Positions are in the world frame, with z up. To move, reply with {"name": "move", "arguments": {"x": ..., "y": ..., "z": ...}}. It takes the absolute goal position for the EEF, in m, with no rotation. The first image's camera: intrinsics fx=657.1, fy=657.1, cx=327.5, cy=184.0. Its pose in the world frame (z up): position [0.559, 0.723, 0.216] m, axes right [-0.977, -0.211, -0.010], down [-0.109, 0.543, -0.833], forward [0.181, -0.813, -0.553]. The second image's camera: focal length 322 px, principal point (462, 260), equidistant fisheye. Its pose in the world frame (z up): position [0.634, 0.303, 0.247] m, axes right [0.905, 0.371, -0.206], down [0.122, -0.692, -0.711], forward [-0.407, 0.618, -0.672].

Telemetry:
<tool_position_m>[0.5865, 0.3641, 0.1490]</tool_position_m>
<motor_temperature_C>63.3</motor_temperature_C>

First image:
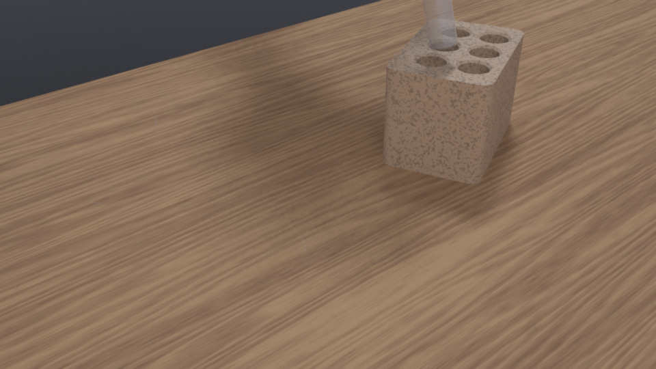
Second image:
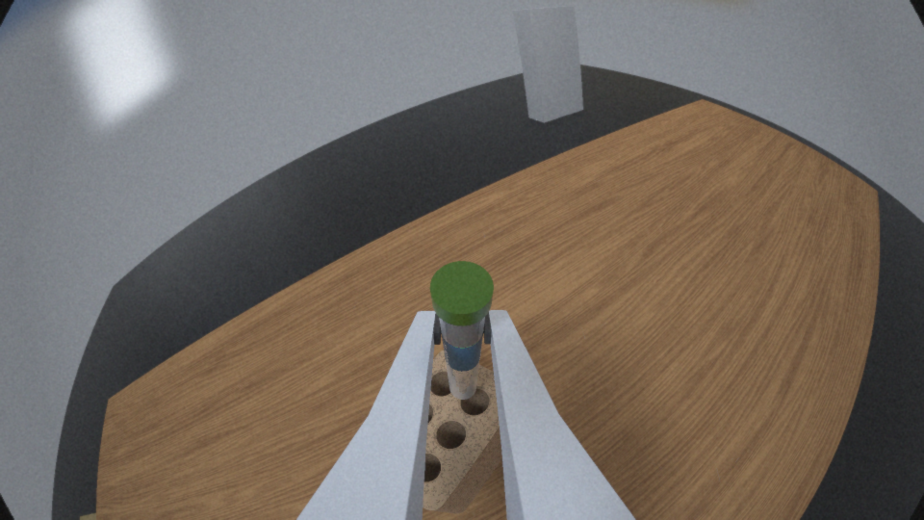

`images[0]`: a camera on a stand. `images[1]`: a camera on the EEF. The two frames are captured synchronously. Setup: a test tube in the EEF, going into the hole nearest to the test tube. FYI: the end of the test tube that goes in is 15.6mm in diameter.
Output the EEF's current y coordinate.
0.3641 m
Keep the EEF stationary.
{"name": "move", "arguments": {"x": 0.5865, "y": 0.3641, "z": 0.1490}}
